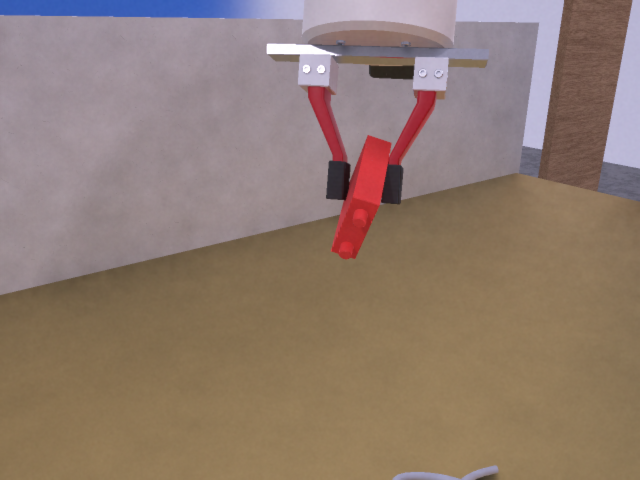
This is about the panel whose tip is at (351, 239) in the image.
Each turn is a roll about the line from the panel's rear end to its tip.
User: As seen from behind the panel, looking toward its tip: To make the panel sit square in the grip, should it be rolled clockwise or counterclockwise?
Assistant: clockwise
